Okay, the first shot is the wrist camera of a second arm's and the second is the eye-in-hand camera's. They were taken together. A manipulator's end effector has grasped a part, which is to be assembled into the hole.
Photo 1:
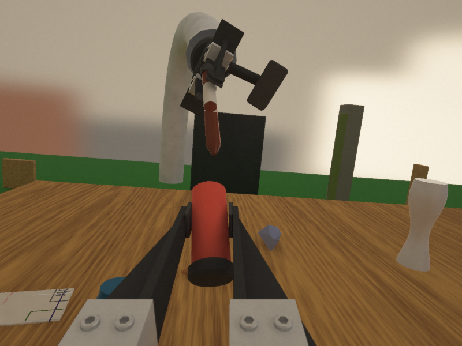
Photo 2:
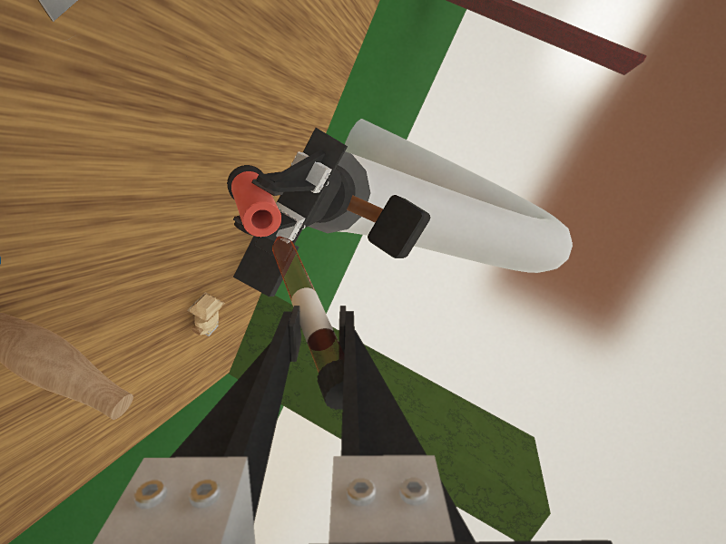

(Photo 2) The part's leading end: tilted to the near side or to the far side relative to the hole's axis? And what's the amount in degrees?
1° to the near side

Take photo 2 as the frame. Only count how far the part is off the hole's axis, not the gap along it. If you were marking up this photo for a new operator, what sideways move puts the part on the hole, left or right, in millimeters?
Left, 3 mm

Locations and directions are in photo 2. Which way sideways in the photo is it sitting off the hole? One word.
right

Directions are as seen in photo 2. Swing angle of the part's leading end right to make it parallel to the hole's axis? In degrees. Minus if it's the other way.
-1

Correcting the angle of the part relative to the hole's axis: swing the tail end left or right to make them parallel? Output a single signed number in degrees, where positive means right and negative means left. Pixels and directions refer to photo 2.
1

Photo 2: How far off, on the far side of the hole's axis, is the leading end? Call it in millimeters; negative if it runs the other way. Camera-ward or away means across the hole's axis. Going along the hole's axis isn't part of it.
-2

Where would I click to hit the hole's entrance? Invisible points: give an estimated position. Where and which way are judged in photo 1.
[208, 190]

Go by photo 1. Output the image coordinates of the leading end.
[214, 154]

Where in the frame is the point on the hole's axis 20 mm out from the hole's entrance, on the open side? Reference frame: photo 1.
[207, 162]

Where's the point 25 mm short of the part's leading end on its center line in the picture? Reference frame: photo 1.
[211, 125]

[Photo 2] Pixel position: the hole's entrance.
[262, 219]

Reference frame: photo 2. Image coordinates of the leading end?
[279, 238]

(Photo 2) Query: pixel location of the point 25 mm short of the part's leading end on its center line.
[292, 270]

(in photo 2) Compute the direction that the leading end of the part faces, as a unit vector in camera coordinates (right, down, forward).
[-0.34, -0.54, 0.77]

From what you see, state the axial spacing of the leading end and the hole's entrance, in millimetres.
24

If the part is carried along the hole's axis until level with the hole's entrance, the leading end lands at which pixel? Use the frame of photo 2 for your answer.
[268, 213]

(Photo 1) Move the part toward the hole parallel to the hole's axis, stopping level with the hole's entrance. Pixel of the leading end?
[216, 189]

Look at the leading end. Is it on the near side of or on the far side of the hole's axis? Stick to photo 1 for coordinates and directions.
Near side

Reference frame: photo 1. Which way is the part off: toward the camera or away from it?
Toward the camera, 1 mm.

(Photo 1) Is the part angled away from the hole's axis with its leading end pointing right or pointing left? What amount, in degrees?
1° right
